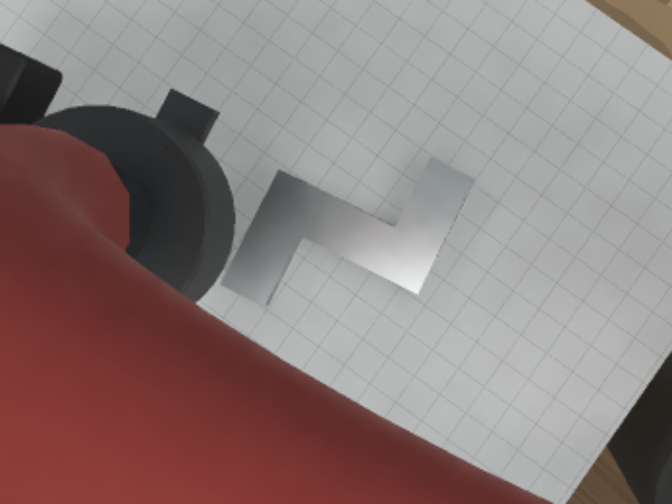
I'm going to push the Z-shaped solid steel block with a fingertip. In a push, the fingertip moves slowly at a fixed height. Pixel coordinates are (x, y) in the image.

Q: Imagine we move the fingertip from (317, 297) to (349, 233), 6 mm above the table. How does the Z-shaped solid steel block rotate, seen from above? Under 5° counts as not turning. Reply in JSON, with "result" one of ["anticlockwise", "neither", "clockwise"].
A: {"result": "neither"}
